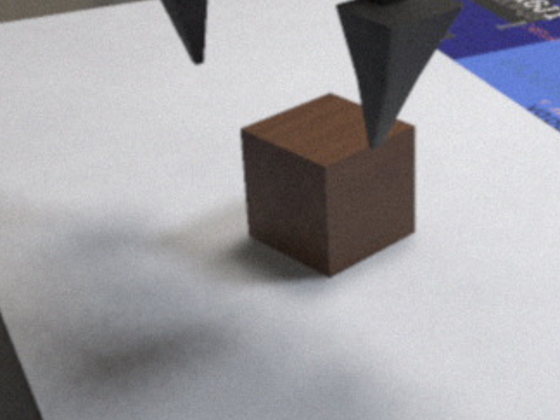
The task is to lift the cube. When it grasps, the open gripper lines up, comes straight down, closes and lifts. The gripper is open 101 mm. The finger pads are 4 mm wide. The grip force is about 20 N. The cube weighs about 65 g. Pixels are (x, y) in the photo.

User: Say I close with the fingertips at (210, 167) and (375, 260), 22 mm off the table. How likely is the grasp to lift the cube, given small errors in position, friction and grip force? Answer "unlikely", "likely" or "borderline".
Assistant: borderline
